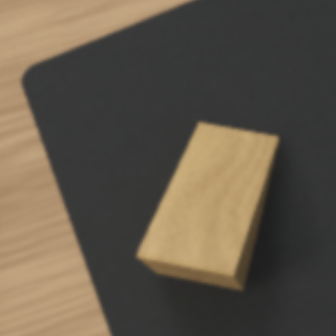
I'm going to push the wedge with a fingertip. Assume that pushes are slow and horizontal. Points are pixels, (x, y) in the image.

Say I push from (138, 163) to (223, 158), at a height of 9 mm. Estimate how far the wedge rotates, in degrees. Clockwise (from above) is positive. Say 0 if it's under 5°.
38
